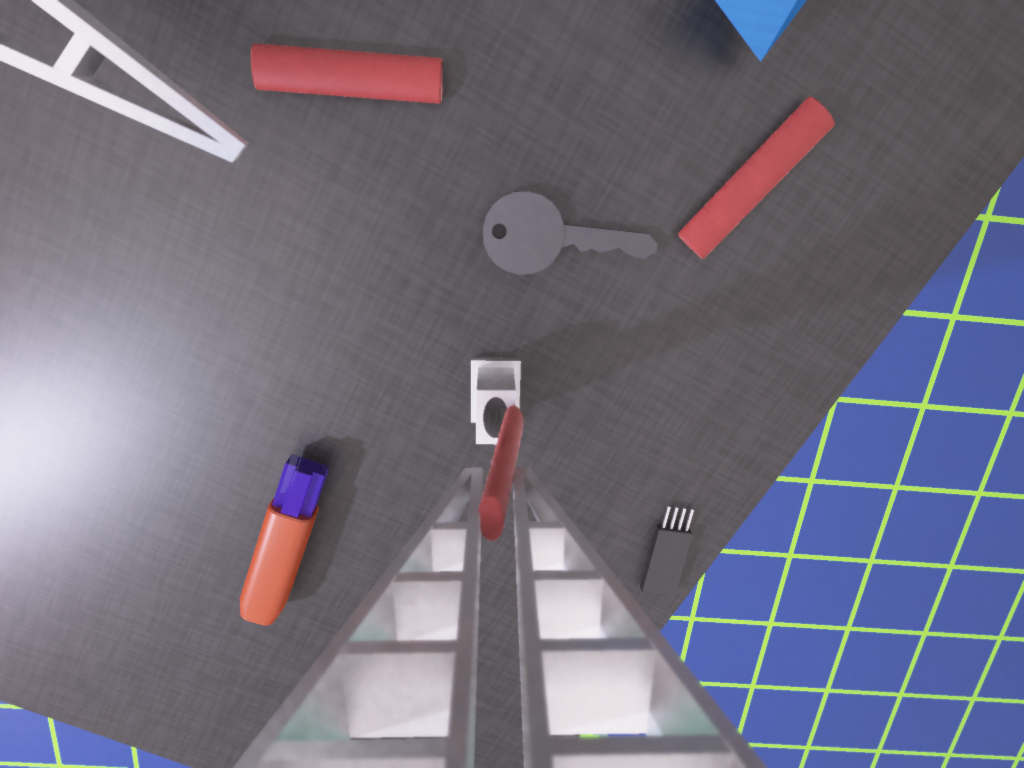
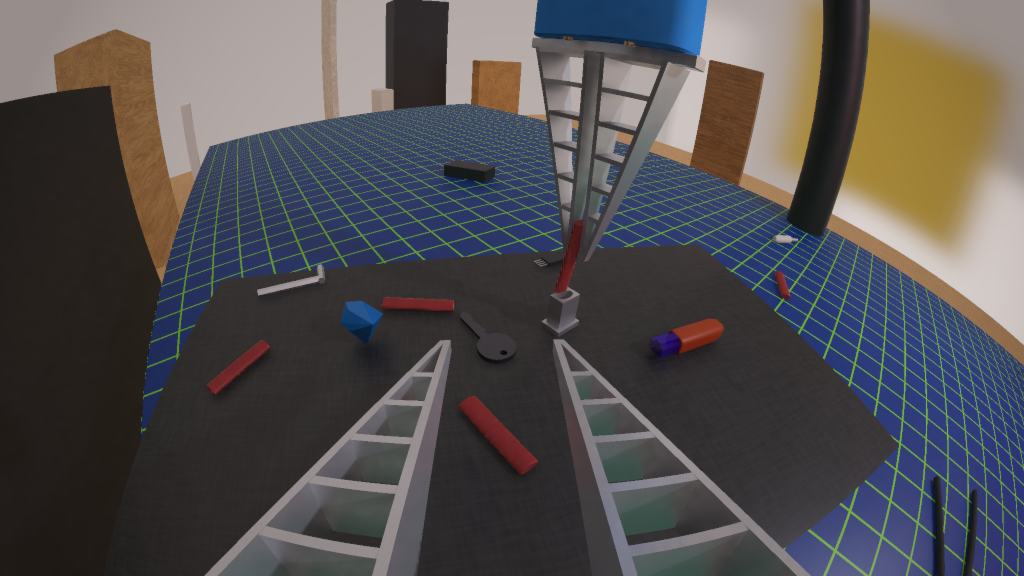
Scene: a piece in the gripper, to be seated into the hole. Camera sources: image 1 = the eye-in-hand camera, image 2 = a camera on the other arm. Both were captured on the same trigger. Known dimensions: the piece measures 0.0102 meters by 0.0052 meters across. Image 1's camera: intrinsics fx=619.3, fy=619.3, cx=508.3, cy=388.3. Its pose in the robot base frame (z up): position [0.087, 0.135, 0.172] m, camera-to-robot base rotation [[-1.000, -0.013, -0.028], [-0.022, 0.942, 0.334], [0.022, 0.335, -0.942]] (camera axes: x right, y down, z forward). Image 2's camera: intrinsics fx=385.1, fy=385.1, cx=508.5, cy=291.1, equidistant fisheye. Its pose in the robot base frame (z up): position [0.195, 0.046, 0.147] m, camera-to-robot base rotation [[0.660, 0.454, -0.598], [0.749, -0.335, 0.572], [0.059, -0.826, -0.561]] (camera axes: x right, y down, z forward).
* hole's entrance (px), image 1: (495, 417)
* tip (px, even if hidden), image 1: (513, 422)
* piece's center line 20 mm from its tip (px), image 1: (505, 458)
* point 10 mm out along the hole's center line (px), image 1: (495, 433)
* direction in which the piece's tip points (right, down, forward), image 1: [0.10, -0.36, 0.93]
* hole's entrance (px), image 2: (565, 294)
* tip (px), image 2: (560, 289)
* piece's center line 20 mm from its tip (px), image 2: (569, 261)
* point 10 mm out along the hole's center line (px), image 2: (567, 280)
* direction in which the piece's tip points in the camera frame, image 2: [-0.17, 0.77, 0.61]
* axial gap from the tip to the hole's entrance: 0.5 mm
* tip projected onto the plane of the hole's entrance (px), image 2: (560, 290)
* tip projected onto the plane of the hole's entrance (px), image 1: (513, 421)

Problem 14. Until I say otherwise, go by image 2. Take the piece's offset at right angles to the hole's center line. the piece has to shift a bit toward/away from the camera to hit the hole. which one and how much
toward, 3.7 mm

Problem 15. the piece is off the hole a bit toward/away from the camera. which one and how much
away, 3.7 mm

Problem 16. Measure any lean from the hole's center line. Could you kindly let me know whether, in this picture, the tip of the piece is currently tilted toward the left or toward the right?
The tip is tilted toward the left.

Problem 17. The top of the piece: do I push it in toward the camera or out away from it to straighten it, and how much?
Out away from the camera, 3 degrees

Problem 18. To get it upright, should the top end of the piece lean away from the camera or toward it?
away
